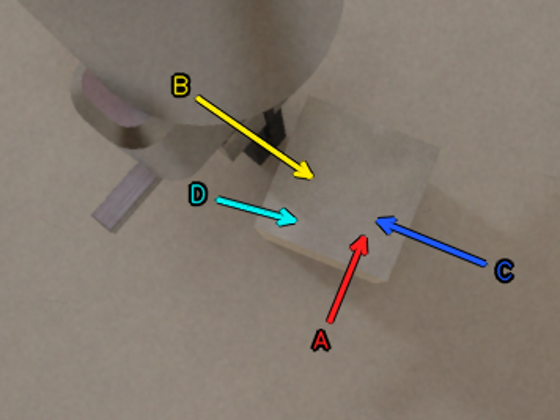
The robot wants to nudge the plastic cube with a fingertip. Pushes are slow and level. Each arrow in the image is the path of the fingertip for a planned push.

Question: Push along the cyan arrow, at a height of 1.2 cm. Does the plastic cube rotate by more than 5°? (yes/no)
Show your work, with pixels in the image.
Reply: The push goes from (218, 199) to (293, 220).
In the image, it goes mostly right.
The center of mass is at (344, 198). Projected to the push's height, it's at (342, 203).
The push's line passes below the center of mass.
Pushing right, below the center of mass, turns it counterclockwise.
Answer: yes
